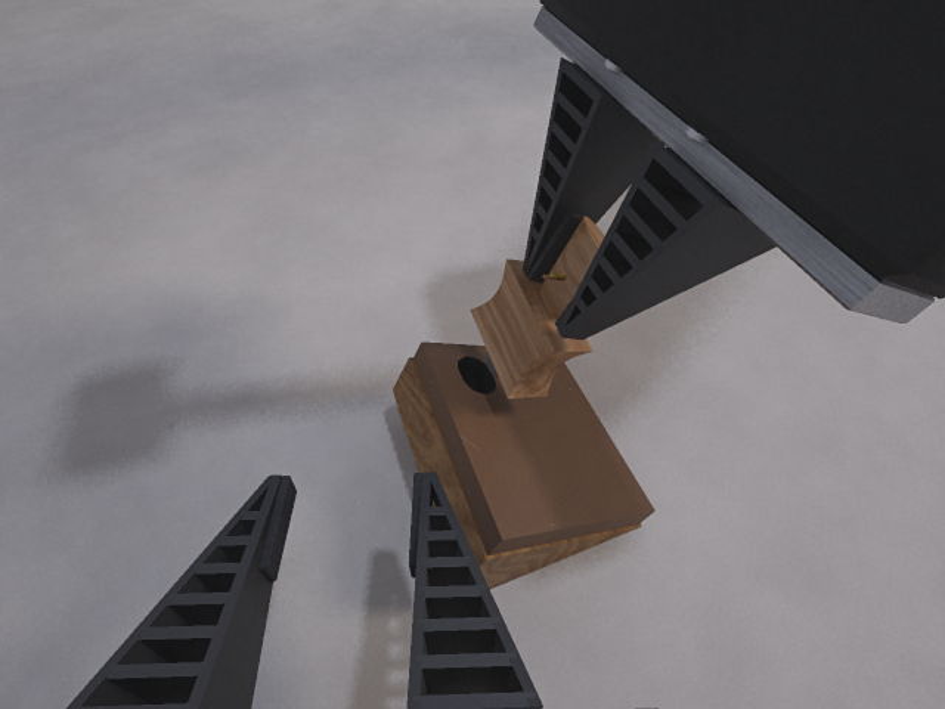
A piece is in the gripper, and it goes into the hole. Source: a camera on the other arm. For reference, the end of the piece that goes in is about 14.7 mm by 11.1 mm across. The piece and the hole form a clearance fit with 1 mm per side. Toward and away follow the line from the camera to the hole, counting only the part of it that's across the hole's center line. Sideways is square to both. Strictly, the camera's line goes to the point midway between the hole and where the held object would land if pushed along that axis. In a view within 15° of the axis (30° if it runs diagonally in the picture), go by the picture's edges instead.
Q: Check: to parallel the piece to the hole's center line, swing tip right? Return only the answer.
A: yes
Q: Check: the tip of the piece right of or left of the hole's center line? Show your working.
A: Tip at [497, 364], hole at [476, 374]
Gap along the axis ≈ 6.5 mm
Pushed straight in, it lands at [488, 376]
Its miss has a component of 10.9 px right
Scale that way ≈ 2.94 px/mm
Offset = 10.9 / 2.94 = 3.7 mm
=> right
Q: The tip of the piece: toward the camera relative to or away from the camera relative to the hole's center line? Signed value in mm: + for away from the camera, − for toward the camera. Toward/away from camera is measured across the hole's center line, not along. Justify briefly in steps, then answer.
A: Tip at [497, 364], hole at [476, 374]
Gap along the axis ≈ 6.5 mm
Pushed straight in, it lands at [488, 376]
Its miss has a component of 4.8 px away from the camera
Scale that way ≈ 1.81 px/mm
Offset = 4.8 / 1.81 = 2.7 mm
=> 2.7
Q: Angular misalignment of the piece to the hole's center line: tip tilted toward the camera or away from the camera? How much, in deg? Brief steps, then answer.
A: If it were straight, the piece would be seen about 54° from end-on
It's seen about 49° from end-on
Its rear end leans 54 - 49 = 5° toward the camera, so its tip points away from the camera
=> away, 5°
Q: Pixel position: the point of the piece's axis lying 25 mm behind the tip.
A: [537, 317]
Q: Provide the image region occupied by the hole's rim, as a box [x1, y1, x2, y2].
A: [457, 356, 496, 393]
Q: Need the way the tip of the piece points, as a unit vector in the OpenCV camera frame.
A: [-0.46, 0.59, 0.67]
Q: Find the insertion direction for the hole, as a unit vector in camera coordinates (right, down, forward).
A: [-0.43, 0.69, 0.59]
